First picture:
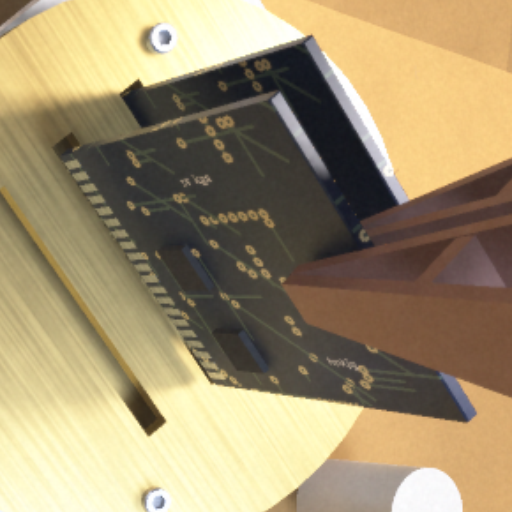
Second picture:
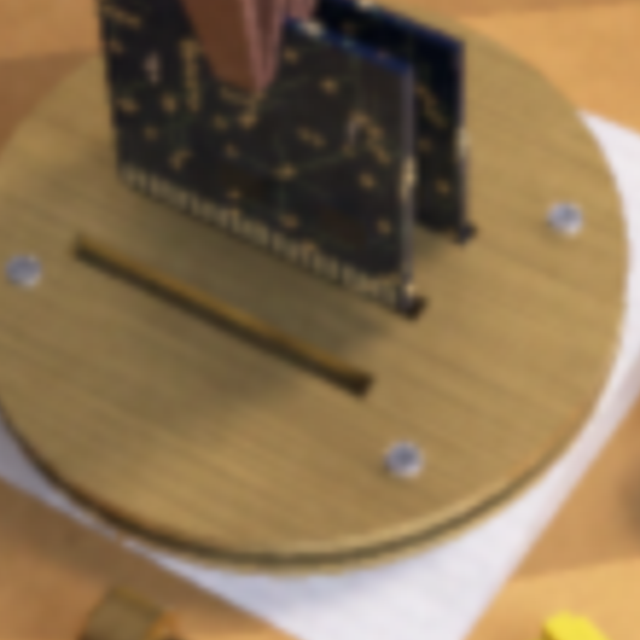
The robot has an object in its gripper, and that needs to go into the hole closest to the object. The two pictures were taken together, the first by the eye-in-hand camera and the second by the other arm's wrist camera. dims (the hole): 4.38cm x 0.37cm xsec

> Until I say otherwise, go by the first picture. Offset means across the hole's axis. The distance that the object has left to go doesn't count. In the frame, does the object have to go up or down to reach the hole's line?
It has to go up in the frame.

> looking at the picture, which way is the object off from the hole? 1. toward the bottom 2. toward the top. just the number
1

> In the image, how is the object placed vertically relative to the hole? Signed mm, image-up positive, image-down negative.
-1.2 mm

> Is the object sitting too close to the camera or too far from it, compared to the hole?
Too close

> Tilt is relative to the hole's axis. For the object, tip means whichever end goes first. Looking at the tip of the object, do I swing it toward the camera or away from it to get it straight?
Away

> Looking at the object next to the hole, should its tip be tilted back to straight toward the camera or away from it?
Its tip should be tilted back away from the camera.

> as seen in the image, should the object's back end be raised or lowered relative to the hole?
it should be lowered.

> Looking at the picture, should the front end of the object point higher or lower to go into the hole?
higher

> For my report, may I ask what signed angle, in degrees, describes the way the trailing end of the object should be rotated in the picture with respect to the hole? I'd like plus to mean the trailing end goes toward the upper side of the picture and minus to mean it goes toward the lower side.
-2°
